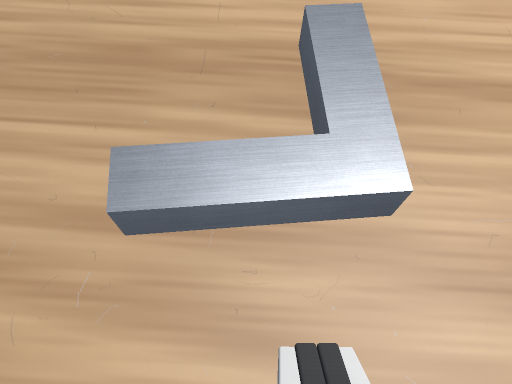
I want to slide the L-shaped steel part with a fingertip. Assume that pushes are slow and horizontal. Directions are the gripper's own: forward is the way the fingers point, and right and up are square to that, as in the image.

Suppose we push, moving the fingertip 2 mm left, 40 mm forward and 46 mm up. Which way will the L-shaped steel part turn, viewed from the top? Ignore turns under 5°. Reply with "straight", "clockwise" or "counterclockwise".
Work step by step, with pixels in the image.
The push goes from (314, 368) to (298, 167).
In the image, it goes mostly up.
The center of mass is at (293, 140). Projected to the push's height, it's at (294, 132).
The push's line passes through the center of mass.
Pushing up, through the center of mass, slides it with almost no turn.
Answer: straight

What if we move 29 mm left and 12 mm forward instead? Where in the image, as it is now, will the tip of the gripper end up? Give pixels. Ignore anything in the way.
(211, 339)
